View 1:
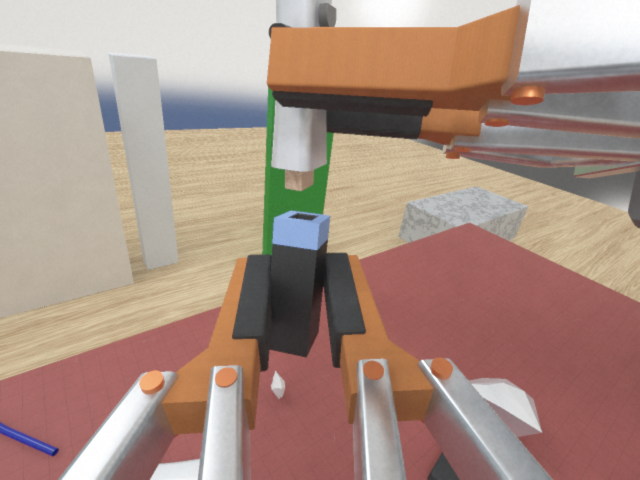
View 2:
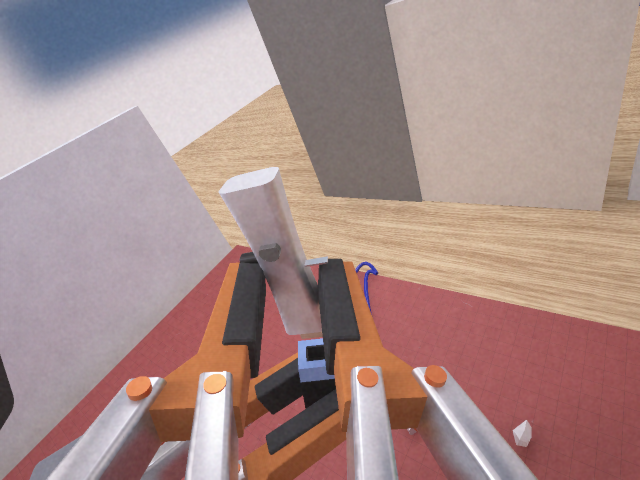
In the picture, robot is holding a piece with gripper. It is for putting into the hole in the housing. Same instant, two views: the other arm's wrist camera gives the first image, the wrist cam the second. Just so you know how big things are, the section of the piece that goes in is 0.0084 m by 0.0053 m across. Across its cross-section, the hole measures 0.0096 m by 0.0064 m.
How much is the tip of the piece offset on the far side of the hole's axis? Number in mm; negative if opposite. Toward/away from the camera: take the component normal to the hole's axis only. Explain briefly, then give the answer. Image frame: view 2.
View 2: leading end at (313, 332), hole at (319, 352)
View 1: leading end at (299, 186), hole at (304, 216)
Let g be the gap along the axis, d the offset away from view 2's camera, and s the offset to the right in view 2
s ≈ -1.3 mm
In view 2 it looks 7.3 mm out along the axis: 0.64 g + 0.76 d + 0.01 s = 7.3
In view 1 it looks 8.8 mm out along the axis: 0.99 g + 0.03 d + 0.17 s = 8.8
Solving: g = 9.1 mm, d = 2.0 mm
So: +2.0
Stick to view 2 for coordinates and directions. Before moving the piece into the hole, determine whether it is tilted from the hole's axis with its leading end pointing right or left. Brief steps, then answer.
Leading end at (313, 332)
50 mm back along its center line: (266, 221)
If it were straight, that would be at (297, 215)
The difference has a component of 31.9 px left
At about 3.34 px/mm, that's 31.9 / 3.34 = 9.6 mm
Its rear end leans asin(9.6 / 50) = 11° that way, so its leading end points right
So: Right
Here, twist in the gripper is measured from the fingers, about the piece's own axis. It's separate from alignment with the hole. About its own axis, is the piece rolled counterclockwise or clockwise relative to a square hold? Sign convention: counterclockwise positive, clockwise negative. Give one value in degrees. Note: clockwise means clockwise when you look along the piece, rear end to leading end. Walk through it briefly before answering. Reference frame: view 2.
Across its leading end, its midline runs from (303, 333) to (323, 331)
Square in the fingers, that would run from (303, 335) to (323, 330)
So it's rolled about 10° clockwise
So: -10
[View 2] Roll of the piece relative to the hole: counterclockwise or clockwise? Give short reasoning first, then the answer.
Across its leading end, its midline runs from (303, 333) to (323, 331)
Matched to the hole, that would run from (303, 335) to (323, 330)
So it's rolled about 10° clockwise
So: Clockwise
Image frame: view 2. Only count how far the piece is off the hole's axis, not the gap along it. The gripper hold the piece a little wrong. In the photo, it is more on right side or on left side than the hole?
Left side
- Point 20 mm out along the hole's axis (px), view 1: (309, 149)
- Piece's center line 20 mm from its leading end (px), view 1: (301, 115)
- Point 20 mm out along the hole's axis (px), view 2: (314, 314)
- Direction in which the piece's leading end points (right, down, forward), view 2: [0.27, 0.81, 0.52]
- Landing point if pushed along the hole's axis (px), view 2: (315, 348)
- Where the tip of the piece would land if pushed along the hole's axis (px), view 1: (297, 216)
